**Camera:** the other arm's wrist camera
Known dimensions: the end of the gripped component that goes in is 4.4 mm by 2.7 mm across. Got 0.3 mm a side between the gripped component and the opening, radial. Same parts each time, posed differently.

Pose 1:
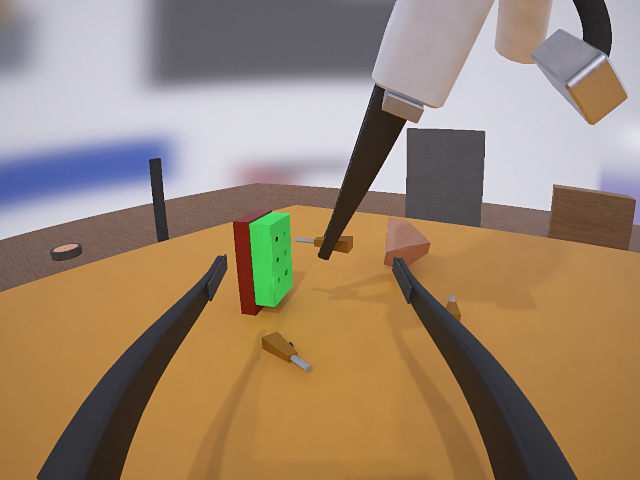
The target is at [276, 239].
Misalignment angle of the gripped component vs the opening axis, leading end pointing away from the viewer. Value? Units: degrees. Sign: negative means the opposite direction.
+6

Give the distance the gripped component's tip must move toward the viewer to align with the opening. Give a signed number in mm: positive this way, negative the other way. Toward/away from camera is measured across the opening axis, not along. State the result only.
+3
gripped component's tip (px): [296, 239]
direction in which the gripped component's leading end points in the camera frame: [-0.93, -0.09, 0.36]
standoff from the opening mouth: 12 mm

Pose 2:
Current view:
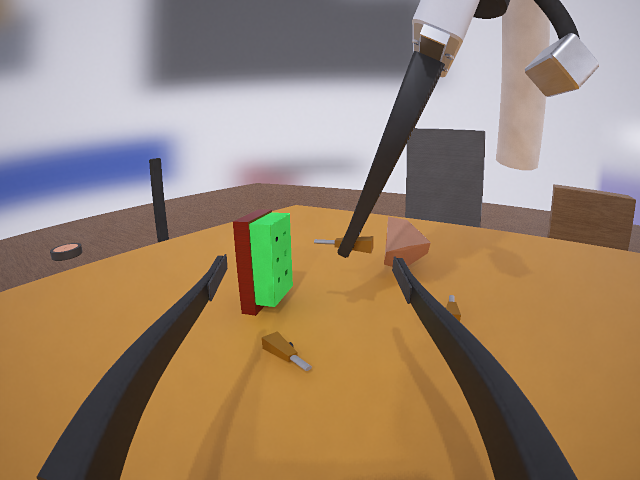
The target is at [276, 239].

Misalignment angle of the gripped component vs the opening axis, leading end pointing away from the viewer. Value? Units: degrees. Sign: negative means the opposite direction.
0

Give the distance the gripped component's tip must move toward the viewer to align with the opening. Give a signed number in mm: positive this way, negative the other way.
0
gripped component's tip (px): [314, 241]
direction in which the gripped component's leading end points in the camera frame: [-0.96, -0.06, 0.26]
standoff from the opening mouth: 26 mm

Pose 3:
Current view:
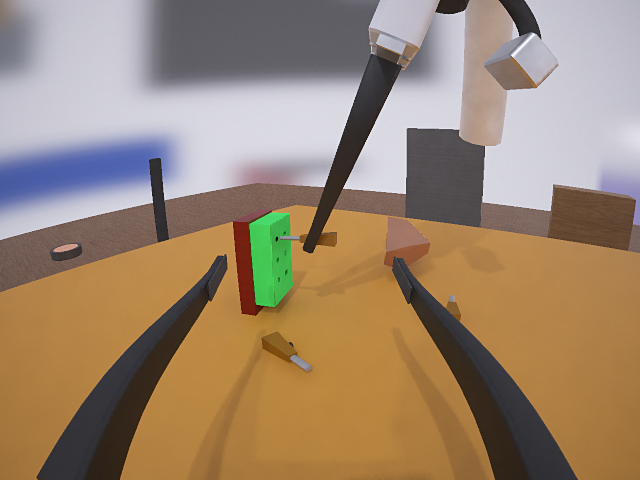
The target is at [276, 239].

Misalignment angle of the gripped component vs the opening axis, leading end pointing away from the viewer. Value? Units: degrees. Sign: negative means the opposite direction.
-5

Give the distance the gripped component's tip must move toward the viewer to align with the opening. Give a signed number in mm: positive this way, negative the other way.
+3
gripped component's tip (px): [280, 238]
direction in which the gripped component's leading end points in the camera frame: [-0.98, -0.02, 0.18]
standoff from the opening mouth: 2 mm

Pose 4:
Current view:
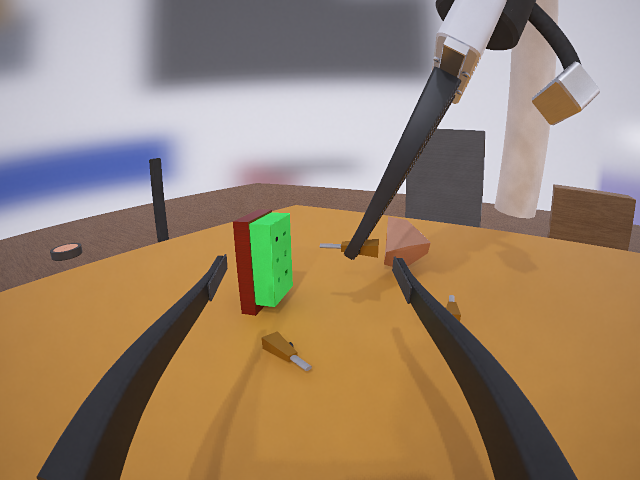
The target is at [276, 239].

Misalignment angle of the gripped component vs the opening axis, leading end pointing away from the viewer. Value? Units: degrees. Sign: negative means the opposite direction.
-3

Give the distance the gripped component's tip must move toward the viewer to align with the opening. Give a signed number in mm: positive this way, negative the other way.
+1
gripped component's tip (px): [320, 245]
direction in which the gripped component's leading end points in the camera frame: [-0.98, -0.04, 0.21]
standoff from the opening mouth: 29 mm

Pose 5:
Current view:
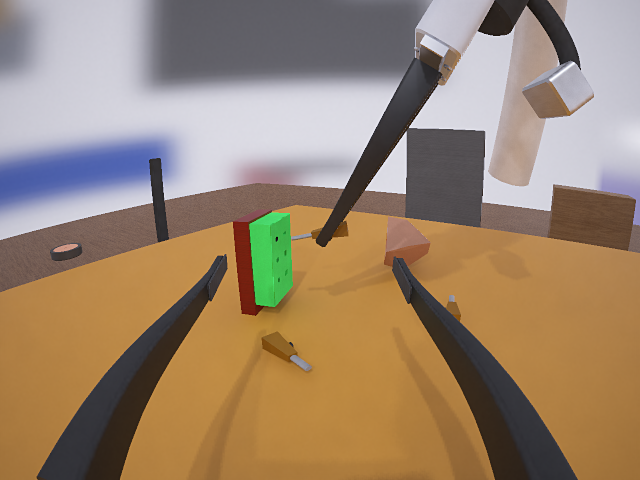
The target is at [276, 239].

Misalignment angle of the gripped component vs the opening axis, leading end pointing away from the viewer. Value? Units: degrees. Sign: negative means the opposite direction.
-7

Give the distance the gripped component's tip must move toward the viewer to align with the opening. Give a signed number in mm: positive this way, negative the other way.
+1
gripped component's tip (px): [291, 238]
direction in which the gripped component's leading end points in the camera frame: [-0.97, 0.18, 0.14]
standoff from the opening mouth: 10 mm

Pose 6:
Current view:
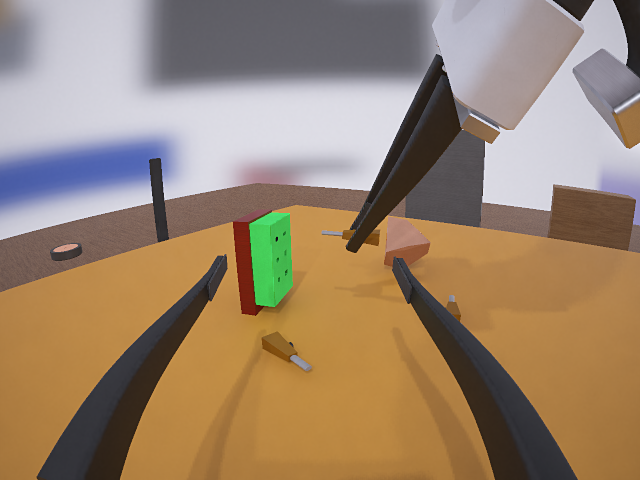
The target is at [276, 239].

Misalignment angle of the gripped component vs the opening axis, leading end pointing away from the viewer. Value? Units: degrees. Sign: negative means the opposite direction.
-3

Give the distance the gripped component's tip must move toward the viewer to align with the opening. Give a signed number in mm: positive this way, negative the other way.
+3
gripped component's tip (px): [322, 232]
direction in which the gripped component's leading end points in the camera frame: [-0.97, -0.09, 0.21]
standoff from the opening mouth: 30 mm

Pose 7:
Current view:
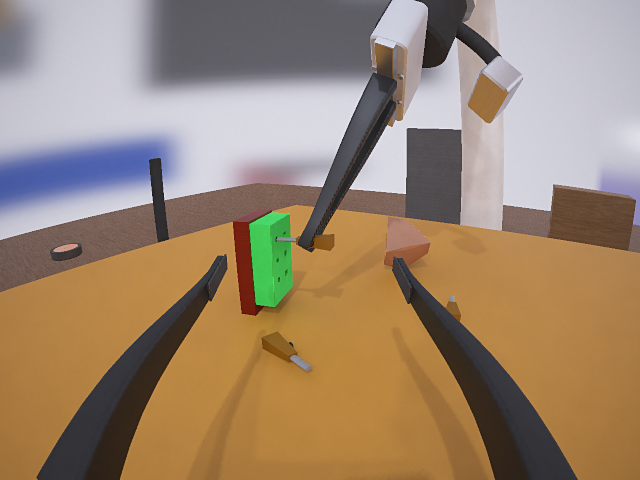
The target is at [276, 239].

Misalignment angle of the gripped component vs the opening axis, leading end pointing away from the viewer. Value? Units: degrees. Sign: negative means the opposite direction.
0

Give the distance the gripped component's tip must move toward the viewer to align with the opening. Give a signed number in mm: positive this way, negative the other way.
0
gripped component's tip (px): [277, 239]
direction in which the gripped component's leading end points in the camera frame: [-0.96, -0.06, 0.26]
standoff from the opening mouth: 1 mm

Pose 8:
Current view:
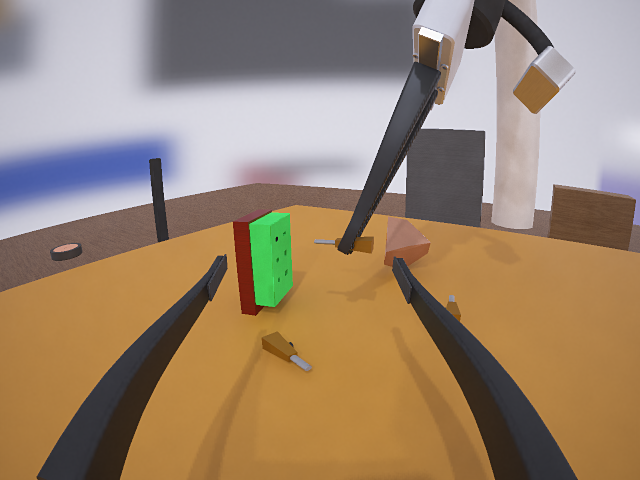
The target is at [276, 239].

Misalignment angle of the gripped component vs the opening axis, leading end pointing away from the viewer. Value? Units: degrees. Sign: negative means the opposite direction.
0

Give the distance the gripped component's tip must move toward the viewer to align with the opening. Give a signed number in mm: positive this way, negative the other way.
0
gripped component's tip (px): [315, 241]
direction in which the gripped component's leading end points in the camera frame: [-0.96, -0.06, 0.27]
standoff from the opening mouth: 26 mm
